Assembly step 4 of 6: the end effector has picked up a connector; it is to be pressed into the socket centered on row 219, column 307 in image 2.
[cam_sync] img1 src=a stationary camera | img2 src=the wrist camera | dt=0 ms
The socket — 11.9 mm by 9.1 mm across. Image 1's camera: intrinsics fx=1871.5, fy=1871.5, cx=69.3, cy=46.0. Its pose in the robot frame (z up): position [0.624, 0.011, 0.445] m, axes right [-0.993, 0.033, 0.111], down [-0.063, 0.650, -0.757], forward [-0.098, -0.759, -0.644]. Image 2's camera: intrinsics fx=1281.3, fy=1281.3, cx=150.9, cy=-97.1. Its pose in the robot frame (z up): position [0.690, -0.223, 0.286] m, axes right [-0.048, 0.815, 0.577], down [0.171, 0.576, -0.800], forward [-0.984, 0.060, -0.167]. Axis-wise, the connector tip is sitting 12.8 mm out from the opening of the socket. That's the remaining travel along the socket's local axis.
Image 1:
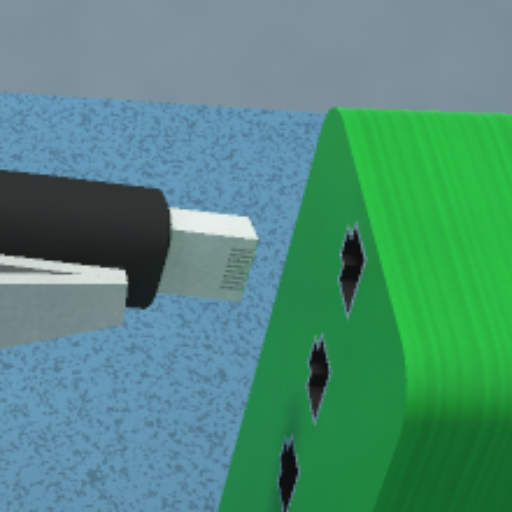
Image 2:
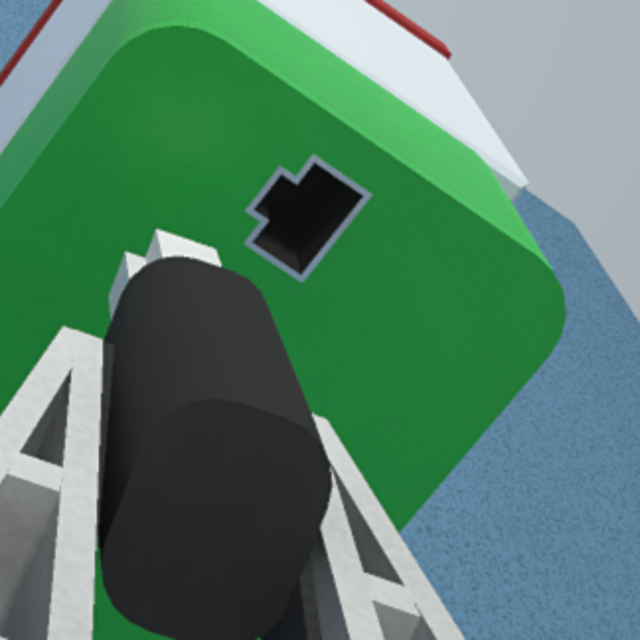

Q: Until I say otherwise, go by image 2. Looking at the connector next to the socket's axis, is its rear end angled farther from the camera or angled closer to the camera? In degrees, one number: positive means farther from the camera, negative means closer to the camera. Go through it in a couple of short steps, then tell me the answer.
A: If it were straight, the connector would be seen about 28° from end-on
It's seen about 22° from end-on
Its rear end leans 28 - 22 = 6° closer to the camera, so its tip points farther from the camera
Answer: -6
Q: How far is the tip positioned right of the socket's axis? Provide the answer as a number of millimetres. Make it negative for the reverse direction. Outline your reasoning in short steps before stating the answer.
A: Tip at (166, 289), socket at (307, 219)
Gap along the axis ≈ 12.8 mm
Pushed straight in, it lands at (167, 234)
Its miss has a component of 141.4 px left
Scale that way ≈ 8.8 px/mm
Offset = 141.4 / 8.8 = 16.1 mm
Answer: -16.1
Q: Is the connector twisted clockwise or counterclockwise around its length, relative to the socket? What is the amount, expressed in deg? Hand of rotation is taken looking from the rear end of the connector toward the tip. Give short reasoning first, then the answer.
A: Across its tip, its midline runs from (126, 276) to (205, 302)
Matched to the socket, that would run from (131, 266) to (200, 311)
So it's rolled about 15° counterclockwise
Answer: 15 degrees counterclockwise
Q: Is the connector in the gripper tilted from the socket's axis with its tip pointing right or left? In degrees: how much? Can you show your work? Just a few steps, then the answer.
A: Tip at (166, 289)
30 mm back along its center line: (197, 433)
If it were straight, that would be at (163, 469)
The difference has a component of 37.4 px right
At about 12.31 px/mm, that's 37.4 / 12.31 = 3.0 mm
Its rear end leans asin(3.0 / 30) = 6° that way, so its tip points left
Answer: 6 degrees left
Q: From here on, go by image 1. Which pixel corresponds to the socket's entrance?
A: (352, 270)
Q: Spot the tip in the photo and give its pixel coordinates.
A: (245, 259)
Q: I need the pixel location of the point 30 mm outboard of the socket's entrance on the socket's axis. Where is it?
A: (155, 265)
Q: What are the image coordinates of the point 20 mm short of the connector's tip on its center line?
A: (123, 245)
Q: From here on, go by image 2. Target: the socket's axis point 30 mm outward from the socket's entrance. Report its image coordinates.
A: (341, 362)
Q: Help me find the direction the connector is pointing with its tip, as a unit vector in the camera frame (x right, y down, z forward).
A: [-0.07, -0.09, 0.99]
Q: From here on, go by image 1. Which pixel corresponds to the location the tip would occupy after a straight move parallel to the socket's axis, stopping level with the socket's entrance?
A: (324, 261)
